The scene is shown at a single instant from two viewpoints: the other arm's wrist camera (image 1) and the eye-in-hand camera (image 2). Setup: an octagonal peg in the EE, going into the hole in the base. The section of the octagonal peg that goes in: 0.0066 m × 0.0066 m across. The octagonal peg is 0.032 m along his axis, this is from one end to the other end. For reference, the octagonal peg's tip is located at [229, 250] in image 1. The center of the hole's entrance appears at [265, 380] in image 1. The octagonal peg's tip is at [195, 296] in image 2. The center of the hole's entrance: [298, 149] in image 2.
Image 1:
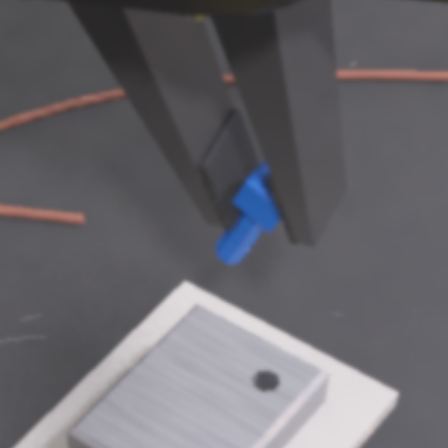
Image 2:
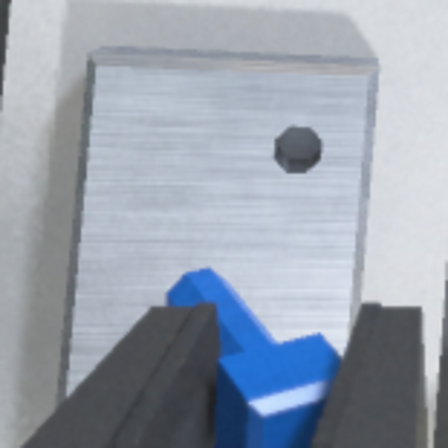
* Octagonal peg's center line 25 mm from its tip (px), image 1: [267, 196]
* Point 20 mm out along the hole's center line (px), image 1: [271, 325]
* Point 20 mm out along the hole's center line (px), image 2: [291, 178]
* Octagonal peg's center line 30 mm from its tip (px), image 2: [295, 431]
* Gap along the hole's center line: 45 mm
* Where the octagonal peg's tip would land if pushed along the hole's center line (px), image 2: [235, 201]
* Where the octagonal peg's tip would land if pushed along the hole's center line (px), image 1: [221, 384]
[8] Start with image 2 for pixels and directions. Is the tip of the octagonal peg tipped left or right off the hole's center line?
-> Left
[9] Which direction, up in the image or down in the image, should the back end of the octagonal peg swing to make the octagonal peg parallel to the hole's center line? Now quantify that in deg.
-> Up, 9°
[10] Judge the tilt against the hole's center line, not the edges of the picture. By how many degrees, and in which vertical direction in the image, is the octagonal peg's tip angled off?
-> 9° up
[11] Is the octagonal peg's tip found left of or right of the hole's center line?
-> Left
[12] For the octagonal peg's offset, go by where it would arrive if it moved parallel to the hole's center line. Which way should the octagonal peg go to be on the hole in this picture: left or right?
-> right
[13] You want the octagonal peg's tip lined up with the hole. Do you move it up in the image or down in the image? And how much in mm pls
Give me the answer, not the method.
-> Up, 7 mm
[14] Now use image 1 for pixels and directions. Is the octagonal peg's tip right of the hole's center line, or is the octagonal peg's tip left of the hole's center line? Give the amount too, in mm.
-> Left, 11 mm
